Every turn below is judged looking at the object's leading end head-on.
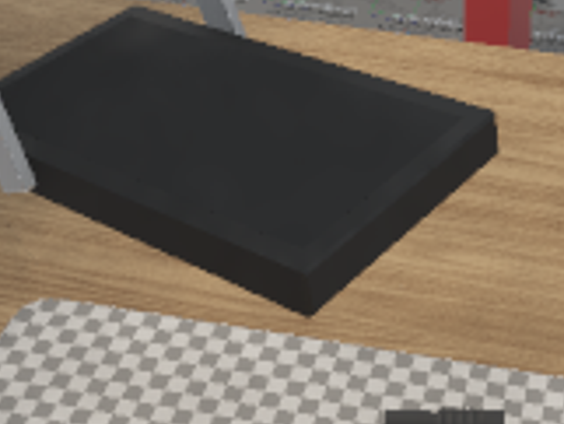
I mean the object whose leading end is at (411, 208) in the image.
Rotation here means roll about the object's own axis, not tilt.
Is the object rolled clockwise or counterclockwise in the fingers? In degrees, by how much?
Counterclockwise, 4.0°
